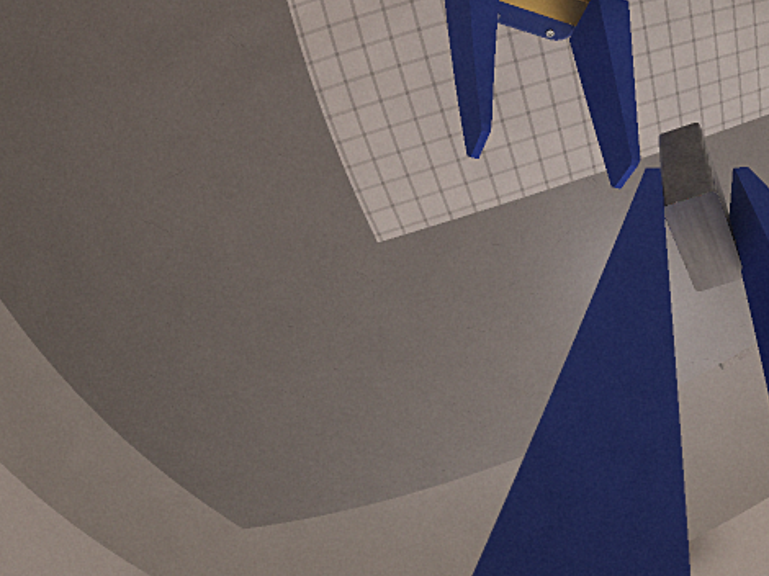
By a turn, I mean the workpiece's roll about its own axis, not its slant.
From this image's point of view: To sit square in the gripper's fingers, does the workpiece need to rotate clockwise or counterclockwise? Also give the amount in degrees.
Clockwise, 19.9°
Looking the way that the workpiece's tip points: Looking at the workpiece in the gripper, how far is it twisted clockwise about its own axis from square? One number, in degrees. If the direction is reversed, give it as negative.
-19.9
